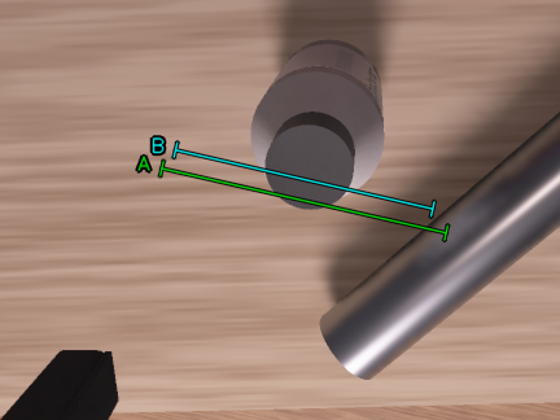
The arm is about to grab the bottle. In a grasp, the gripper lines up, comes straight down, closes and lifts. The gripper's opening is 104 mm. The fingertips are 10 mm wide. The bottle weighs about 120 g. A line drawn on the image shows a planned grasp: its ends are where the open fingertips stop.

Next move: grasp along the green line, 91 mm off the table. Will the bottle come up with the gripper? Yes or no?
No
